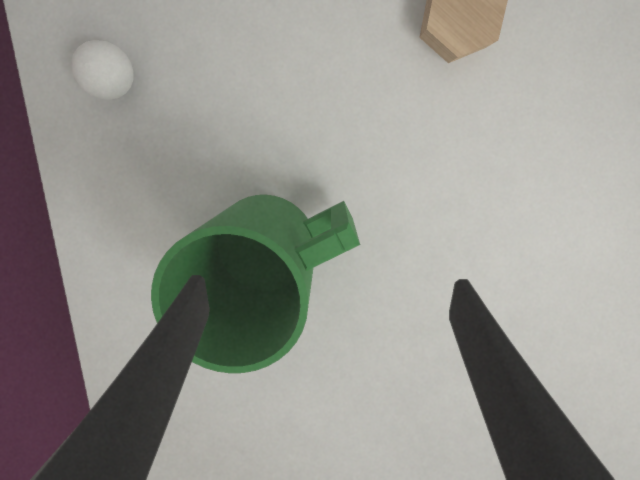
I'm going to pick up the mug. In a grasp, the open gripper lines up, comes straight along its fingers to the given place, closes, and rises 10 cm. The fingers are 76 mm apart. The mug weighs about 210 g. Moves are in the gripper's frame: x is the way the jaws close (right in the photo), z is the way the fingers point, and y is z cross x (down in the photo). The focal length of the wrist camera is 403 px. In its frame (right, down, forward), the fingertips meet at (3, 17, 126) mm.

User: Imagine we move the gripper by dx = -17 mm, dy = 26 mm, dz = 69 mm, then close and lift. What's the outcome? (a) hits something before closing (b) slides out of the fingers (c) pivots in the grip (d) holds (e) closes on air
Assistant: d

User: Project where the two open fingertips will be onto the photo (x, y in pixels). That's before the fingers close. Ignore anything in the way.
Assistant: (217, 252) and (371, 254)
